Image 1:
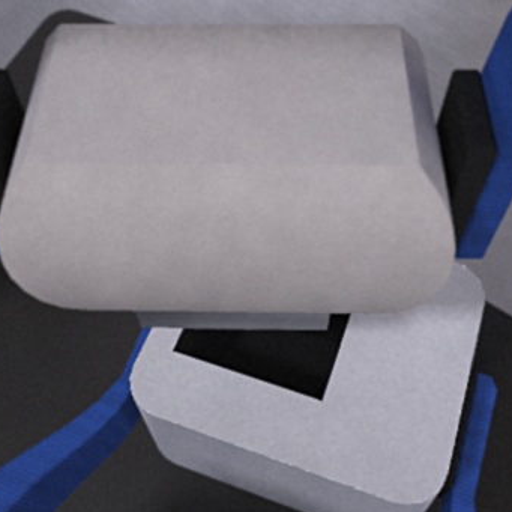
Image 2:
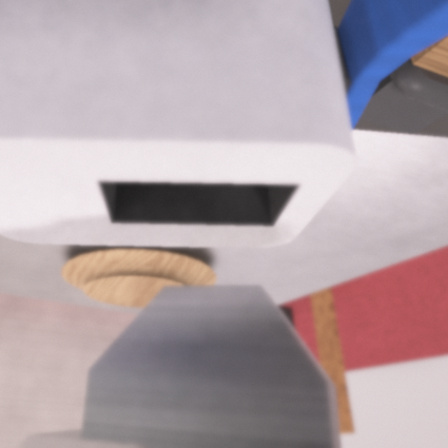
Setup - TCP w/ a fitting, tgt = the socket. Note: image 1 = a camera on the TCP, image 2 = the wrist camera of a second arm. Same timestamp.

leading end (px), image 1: [237, 305]
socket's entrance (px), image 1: [264, 327]
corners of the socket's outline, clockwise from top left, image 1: [215, 264], [351, 304], [320, 398], [175, 349]
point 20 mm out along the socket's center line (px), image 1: [259, 247]
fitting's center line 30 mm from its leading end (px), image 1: [228, 146]
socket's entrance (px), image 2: [195, 206]
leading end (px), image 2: [219, 291]
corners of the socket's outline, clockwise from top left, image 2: [99, 181], [298, 184], [271, 225], [113, 222]
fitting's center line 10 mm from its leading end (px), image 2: [218, 401]
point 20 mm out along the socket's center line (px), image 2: [197, 397]
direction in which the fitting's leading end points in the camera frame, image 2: [0.06, -0.88, 0.46]
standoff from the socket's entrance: 10.3 mm
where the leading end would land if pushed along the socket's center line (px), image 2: [216, 197]
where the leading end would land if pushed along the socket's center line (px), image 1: [242, 341]

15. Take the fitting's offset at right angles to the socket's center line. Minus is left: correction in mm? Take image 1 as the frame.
3.3 mm

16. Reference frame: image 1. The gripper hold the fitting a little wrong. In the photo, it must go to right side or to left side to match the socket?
Right side

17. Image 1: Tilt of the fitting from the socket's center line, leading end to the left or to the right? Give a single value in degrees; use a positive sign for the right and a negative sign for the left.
-2

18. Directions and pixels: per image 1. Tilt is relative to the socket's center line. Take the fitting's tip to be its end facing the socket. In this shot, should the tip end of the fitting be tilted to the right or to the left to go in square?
It should be tilted to the right.

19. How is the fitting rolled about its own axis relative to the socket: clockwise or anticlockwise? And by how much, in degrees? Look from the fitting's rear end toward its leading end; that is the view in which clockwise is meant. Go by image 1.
anticlockwise, 19°

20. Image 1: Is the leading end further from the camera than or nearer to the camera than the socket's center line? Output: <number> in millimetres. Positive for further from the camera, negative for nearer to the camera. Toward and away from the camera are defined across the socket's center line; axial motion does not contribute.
-1.8

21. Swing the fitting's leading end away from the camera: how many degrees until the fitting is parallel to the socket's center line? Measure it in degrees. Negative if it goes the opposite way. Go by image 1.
-1
